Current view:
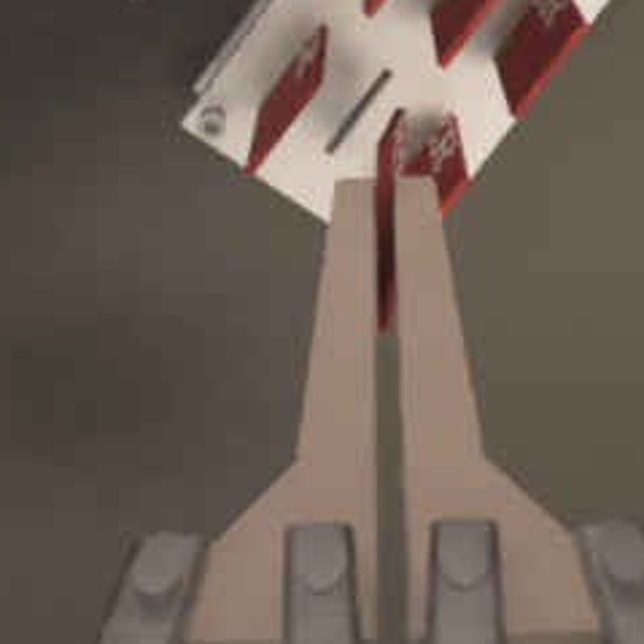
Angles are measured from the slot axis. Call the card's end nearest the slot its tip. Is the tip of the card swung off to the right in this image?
Yes.
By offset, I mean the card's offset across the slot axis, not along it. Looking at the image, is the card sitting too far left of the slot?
No
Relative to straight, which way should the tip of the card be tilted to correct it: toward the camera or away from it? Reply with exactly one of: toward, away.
toward
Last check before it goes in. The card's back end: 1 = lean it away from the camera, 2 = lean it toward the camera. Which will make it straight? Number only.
1
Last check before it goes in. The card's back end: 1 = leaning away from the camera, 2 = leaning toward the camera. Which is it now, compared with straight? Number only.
2
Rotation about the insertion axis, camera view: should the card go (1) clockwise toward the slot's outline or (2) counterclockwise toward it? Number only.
1
